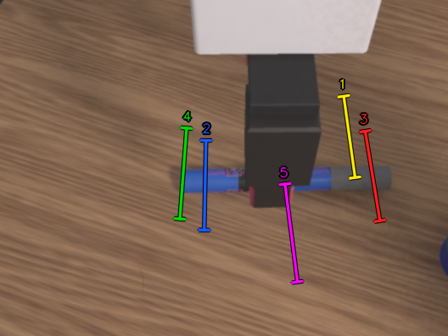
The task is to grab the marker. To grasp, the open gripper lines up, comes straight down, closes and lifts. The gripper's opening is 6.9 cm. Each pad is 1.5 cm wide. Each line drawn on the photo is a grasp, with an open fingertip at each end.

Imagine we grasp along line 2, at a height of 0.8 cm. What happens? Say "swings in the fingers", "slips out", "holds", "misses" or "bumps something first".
holds
